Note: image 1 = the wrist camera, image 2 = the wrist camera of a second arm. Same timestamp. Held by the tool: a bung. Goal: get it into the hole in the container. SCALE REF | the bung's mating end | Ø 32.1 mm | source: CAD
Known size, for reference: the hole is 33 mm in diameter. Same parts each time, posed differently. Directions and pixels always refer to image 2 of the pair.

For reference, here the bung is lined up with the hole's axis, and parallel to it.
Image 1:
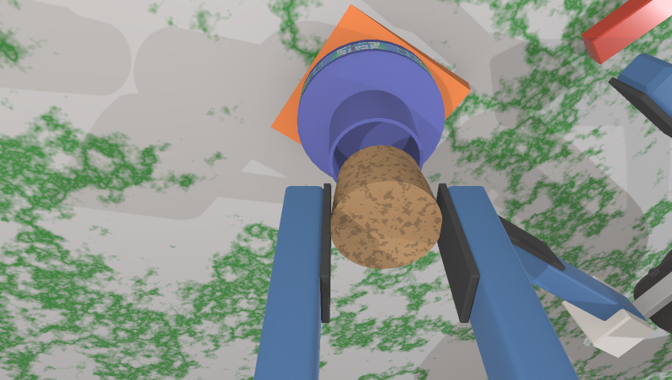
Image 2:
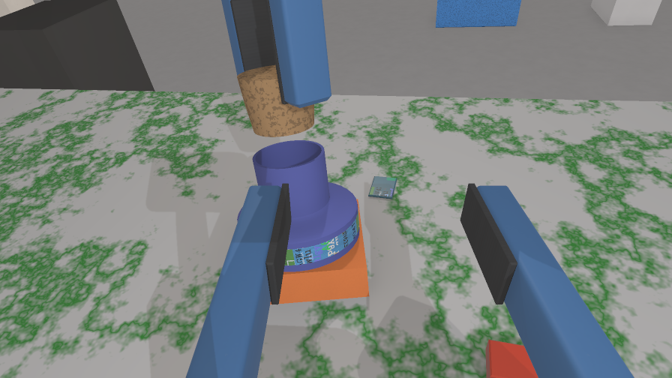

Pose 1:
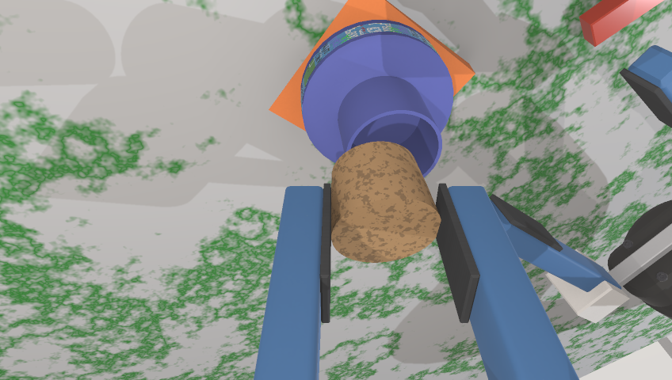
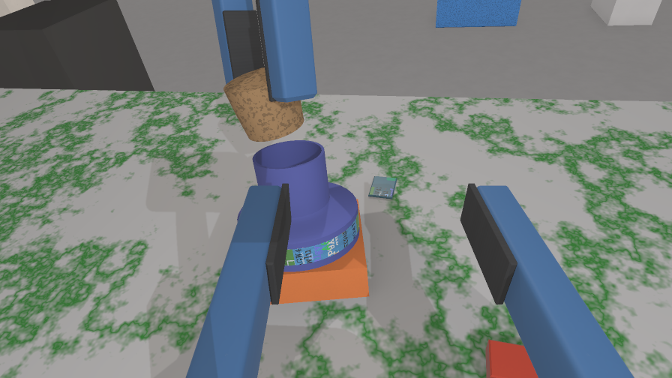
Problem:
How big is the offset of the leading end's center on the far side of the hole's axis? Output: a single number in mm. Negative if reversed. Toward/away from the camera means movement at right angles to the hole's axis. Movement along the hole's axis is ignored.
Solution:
8.8
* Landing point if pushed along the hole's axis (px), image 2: (279, 148)
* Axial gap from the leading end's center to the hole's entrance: 11.3 mm

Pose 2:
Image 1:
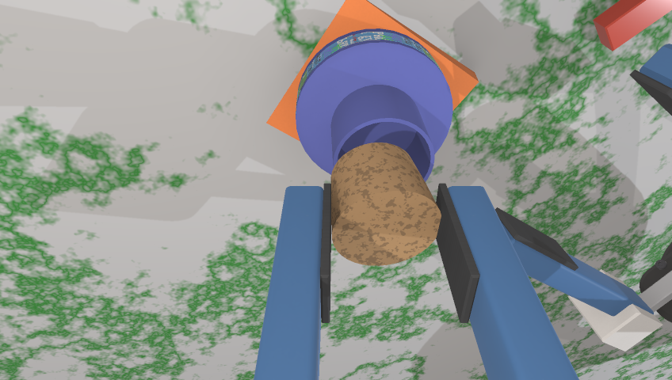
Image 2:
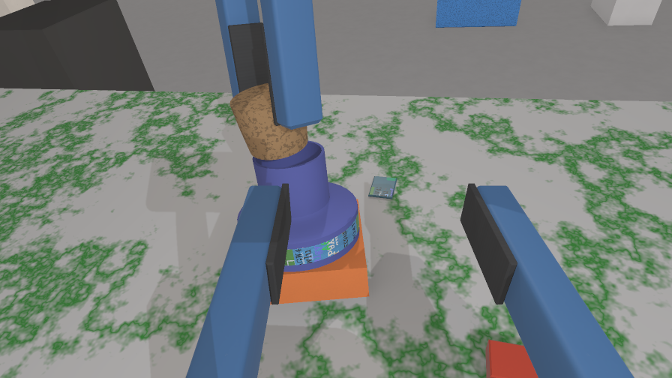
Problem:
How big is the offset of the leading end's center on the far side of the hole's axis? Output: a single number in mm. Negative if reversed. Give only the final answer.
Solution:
2.9
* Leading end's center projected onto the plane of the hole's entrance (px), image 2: (280, 152)
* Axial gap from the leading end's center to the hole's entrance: 4.3 mm

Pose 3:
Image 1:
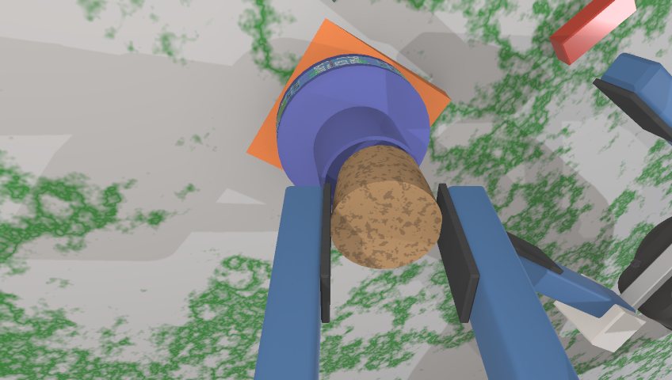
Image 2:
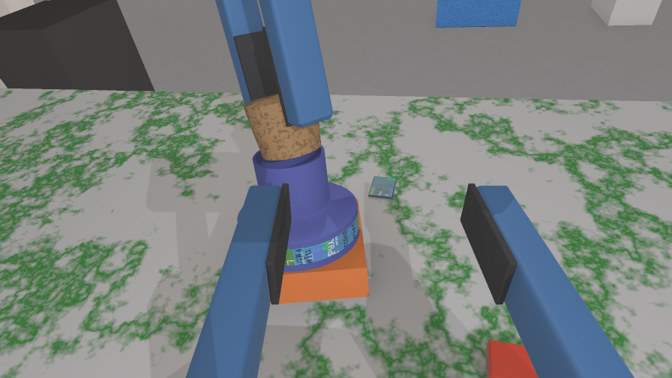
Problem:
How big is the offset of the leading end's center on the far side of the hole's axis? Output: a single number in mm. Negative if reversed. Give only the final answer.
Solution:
-1.8
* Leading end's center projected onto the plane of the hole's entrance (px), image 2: (292, 154)
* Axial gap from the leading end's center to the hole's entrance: 2.2 mm

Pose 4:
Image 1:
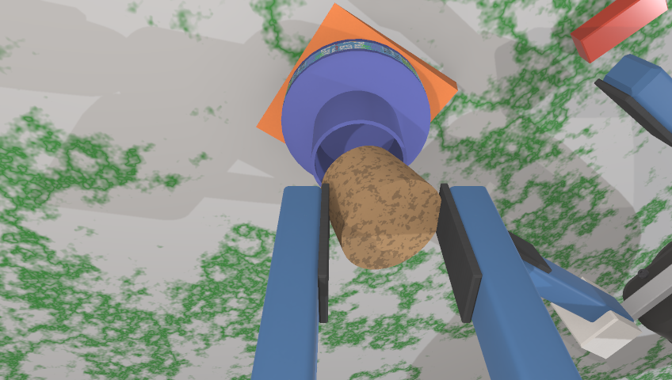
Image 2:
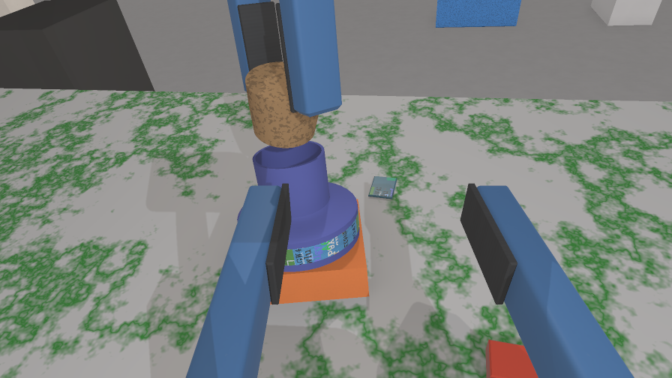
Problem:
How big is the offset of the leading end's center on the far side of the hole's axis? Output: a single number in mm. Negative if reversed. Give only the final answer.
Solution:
0.0
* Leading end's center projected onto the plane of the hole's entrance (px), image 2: (288, 153)
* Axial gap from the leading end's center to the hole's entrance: 12.8 mm
